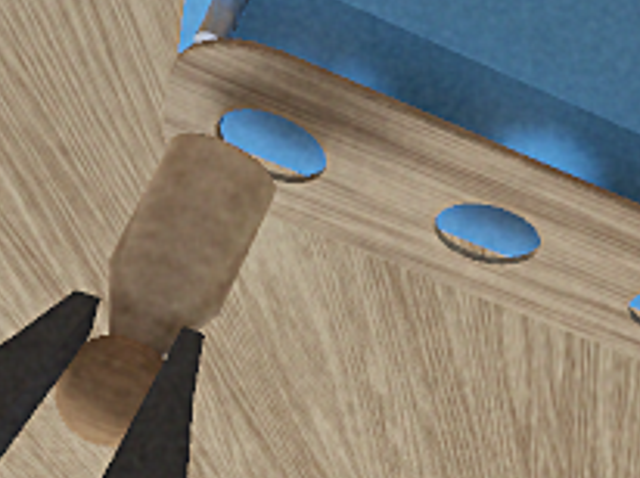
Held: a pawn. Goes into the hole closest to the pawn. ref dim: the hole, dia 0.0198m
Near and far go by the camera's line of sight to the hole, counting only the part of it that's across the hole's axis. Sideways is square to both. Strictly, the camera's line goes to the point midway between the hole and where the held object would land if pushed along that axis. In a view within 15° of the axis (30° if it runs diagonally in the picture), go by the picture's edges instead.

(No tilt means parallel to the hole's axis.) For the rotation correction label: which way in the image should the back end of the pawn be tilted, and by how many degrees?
Right, 3°
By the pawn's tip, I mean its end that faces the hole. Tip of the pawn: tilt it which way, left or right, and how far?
3° to the left
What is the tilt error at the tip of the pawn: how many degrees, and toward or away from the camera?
6° toward the camera
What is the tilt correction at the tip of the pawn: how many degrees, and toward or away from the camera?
6° away from the camera
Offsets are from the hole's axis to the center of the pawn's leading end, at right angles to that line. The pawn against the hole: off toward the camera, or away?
toward the camera
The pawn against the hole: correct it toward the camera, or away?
away
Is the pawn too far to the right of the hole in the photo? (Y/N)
N
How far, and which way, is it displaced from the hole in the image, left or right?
6 mm left
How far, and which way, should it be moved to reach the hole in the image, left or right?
6 mm right
